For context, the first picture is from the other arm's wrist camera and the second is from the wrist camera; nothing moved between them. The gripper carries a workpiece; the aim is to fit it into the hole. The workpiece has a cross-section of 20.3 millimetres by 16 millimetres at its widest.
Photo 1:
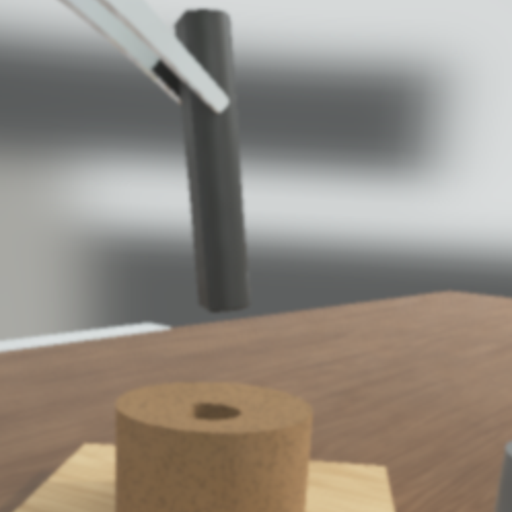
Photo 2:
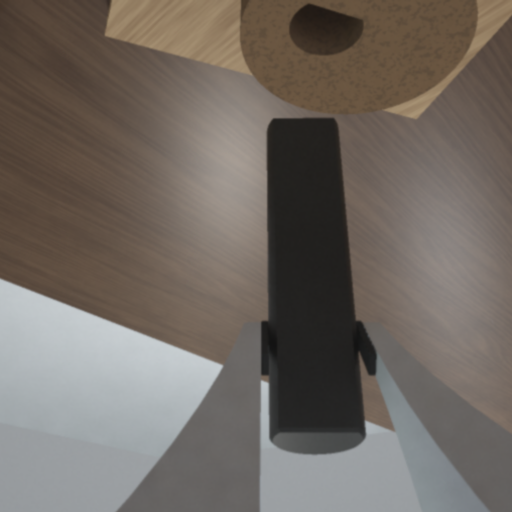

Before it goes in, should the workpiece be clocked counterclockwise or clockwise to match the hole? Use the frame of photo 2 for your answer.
clockwise
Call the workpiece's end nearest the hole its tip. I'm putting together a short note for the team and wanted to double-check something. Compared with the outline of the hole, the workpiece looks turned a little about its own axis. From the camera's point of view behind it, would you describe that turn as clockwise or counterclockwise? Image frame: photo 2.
Counterclockwise
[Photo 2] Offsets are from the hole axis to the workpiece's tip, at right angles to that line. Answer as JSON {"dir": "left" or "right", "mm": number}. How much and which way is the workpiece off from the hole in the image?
{"dir": "left", "mm": 8.0}
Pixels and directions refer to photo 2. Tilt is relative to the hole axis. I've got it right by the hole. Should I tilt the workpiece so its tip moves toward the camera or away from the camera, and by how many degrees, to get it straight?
Tip toward the camera, 7°
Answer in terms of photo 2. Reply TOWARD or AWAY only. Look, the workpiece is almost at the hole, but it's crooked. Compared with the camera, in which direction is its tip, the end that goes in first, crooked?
AWAY
